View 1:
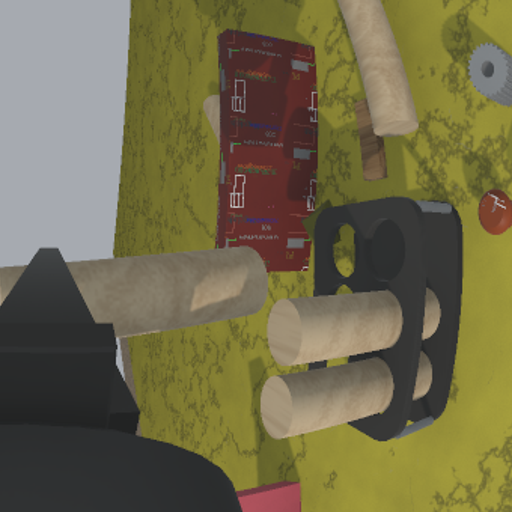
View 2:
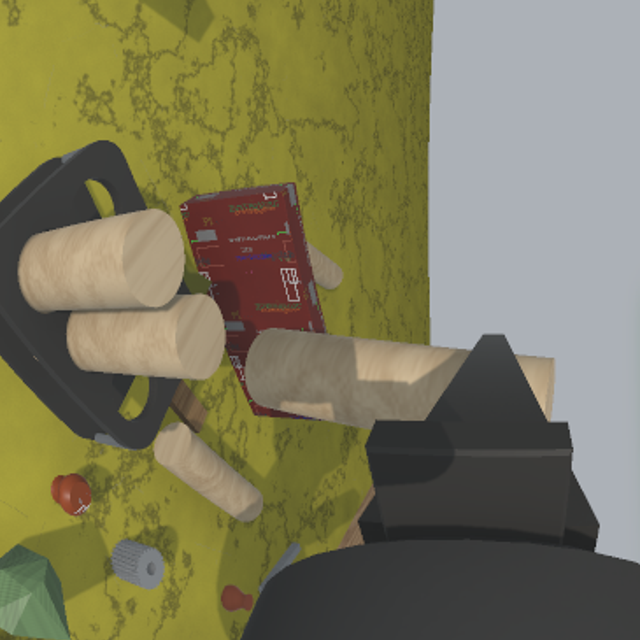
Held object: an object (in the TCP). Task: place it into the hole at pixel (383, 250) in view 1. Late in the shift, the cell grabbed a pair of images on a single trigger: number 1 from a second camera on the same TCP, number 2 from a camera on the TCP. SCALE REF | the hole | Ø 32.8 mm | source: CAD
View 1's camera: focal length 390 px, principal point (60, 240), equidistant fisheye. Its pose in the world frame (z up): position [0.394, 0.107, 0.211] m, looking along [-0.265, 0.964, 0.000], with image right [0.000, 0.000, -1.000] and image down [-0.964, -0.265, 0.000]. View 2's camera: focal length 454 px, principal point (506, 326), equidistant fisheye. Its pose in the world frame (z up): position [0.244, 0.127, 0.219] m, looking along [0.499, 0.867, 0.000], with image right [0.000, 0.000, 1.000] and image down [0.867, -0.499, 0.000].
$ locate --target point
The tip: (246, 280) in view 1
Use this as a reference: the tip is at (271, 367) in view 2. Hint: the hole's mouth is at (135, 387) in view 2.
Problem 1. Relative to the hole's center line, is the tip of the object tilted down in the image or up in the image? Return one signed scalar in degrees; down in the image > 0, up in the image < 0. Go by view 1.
-5
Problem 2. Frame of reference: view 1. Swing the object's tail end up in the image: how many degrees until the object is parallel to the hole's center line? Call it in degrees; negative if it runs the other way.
5
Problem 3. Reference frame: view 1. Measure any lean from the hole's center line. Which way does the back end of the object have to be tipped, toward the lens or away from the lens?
Away from the lens
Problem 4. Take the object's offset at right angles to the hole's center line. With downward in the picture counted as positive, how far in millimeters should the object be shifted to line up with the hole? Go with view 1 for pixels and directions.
-12.3 mm
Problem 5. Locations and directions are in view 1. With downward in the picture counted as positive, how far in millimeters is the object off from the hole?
+12.3 mm
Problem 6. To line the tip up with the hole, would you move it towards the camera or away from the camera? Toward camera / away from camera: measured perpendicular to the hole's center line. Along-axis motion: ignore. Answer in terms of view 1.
towards
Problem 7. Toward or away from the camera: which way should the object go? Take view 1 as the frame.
Toward the camera
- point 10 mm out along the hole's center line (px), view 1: (371, 250)
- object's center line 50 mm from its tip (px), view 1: (144, 294)
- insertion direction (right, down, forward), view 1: [1.00, 0.00, 0.00]
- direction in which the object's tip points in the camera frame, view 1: [0.98, -0.07, 0.19]
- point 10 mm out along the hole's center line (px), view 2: (149, 388)
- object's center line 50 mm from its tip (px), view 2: (385, 386)
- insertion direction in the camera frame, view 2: [-1.00, 0.00, 0.00]
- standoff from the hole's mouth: 84.2 mm
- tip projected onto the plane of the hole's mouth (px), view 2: (126, 360)
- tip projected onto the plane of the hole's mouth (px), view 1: (376, 274)
